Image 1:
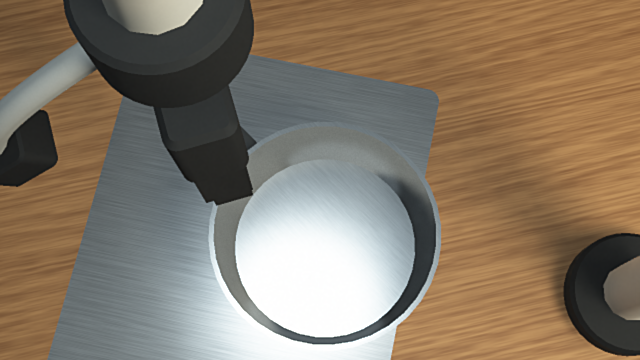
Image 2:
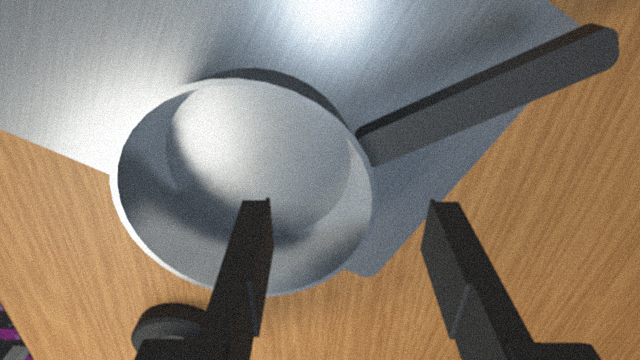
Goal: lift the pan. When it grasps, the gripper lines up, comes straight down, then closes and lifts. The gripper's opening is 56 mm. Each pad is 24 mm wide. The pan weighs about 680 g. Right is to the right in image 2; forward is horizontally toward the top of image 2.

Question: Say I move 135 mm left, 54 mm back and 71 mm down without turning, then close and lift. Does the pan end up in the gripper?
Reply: No

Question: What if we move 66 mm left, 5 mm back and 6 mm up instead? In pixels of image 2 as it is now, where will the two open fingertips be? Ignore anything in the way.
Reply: (91, 241) and (245, 243)

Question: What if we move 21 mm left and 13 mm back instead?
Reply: (221, 249) and (365, 251)

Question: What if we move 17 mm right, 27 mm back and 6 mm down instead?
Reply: (318, 265) and (451, 266)

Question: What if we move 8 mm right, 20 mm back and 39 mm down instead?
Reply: (301, 204) and (416, 205)

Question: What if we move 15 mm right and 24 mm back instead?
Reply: (313, 269) and (452, 271)

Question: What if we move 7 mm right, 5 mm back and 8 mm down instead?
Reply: (292, 220) and (434, 221)

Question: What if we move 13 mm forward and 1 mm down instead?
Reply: (270, 192) and (429, 193)
